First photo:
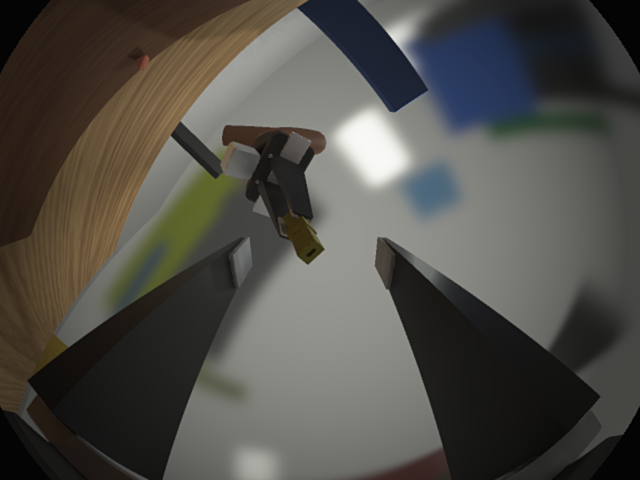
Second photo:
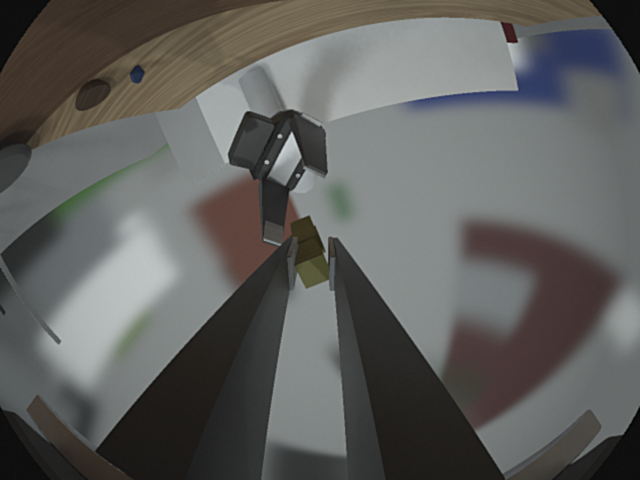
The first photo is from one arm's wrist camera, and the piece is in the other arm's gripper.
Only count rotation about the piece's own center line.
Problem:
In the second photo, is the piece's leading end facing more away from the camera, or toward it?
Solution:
Away
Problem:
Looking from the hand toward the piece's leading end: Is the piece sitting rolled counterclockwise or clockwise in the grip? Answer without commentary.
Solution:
Counterclockwise
